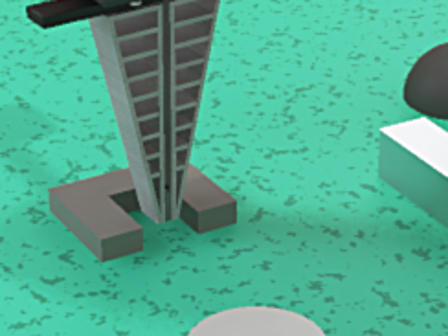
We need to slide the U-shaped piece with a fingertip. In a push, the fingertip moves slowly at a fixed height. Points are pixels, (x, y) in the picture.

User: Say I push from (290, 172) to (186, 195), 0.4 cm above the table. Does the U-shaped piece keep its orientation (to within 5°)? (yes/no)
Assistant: yes
